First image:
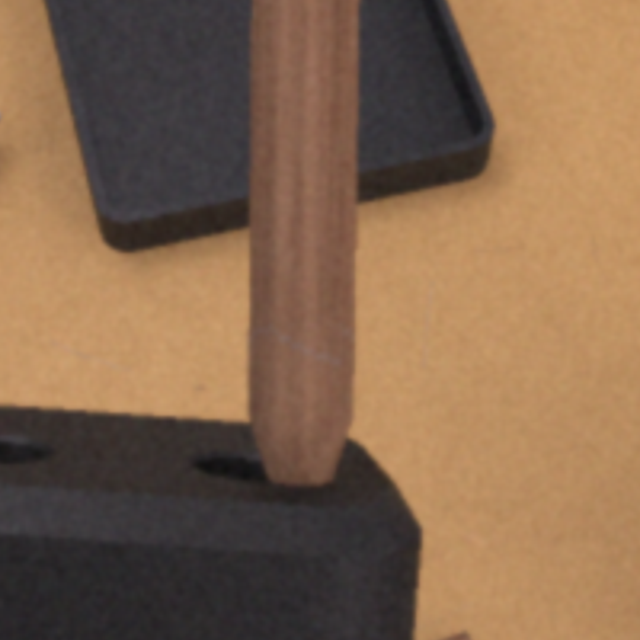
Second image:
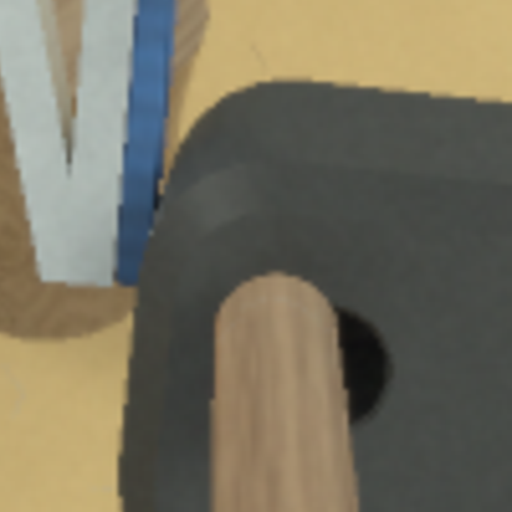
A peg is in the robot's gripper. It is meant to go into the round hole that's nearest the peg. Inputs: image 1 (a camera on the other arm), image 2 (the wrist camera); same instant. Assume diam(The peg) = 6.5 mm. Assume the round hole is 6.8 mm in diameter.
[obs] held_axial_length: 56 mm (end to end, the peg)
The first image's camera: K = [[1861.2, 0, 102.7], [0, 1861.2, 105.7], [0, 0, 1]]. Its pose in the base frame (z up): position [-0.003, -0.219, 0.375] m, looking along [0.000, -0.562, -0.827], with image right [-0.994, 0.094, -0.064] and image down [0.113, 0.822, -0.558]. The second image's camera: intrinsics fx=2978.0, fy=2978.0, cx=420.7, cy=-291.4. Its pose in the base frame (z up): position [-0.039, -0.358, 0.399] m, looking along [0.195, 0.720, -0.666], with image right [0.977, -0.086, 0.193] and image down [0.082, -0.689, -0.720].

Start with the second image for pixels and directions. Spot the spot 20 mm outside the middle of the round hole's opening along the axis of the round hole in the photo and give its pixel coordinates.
(313, 501)

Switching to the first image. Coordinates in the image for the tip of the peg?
(299, 477)

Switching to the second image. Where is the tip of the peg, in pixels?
(274, 311)

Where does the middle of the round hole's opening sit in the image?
(324, 371)

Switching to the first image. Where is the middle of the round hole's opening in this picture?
(246, 465)

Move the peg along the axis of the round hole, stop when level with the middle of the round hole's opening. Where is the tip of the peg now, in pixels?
(299, 482)

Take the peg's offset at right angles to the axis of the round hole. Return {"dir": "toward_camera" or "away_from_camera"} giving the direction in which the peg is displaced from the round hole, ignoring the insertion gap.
{"dir": "toward_camera"}

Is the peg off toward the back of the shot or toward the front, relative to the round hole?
Toward the front

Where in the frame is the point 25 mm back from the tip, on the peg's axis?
(304, 74)

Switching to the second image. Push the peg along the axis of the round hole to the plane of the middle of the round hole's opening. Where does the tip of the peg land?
(274, 309)

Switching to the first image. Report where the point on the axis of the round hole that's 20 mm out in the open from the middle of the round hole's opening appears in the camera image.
(269, 153)

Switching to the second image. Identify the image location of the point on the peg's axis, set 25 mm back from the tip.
(283, 480)

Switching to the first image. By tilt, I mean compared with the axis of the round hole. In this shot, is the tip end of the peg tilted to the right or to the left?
It's tilted to the right.

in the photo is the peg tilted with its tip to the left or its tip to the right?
right

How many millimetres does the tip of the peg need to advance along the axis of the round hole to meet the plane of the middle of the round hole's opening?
0.3 mm

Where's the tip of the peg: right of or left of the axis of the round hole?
Right

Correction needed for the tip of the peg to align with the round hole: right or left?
Left
